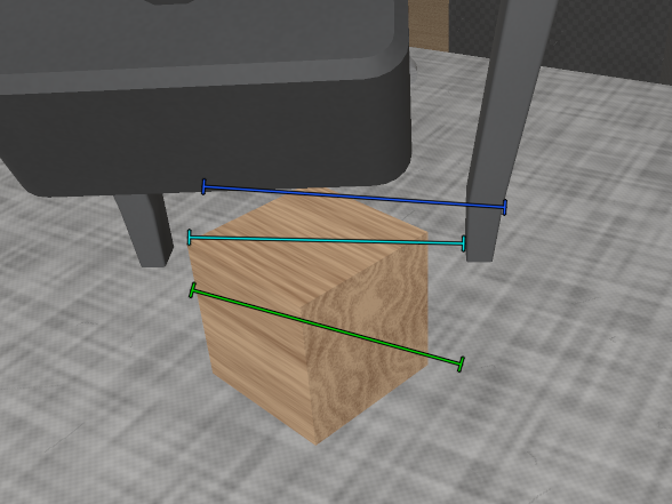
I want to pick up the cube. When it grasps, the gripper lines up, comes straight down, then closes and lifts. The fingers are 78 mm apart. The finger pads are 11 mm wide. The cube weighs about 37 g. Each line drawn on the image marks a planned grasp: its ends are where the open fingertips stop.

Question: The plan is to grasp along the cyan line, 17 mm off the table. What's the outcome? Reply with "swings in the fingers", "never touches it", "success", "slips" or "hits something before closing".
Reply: never touches it
